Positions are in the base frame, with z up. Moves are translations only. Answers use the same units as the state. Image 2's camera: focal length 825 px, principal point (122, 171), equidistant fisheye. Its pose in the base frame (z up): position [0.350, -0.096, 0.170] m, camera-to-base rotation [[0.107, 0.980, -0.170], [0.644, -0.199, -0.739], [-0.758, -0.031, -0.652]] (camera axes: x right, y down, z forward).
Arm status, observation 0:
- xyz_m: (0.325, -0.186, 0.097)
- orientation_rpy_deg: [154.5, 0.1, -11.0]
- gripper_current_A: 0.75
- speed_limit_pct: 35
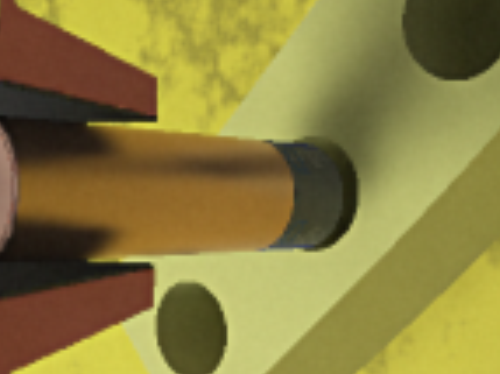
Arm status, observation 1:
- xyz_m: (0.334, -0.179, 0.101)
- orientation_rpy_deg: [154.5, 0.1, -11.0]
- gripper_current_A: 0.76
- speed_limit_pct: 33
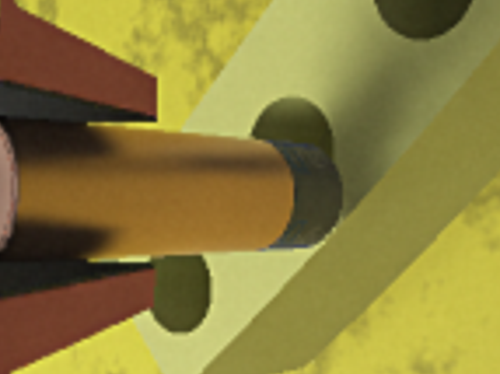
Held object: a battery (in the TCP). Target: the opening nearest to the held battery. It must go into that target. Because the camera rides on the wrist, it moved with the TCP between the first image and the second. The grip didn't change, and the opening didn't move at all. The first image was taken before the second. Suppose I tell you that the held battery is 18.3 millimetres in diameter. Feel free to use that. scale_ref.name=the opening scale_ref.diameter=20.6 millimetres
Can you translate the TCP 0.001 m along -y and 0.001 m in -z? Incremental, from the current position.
(0.000, -0.001, -0.001)
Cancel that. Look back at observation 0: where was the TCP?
(0.325, -0.186, 0.097)
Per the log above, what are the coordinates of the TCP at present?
(0.334, -0.179, 0.101)
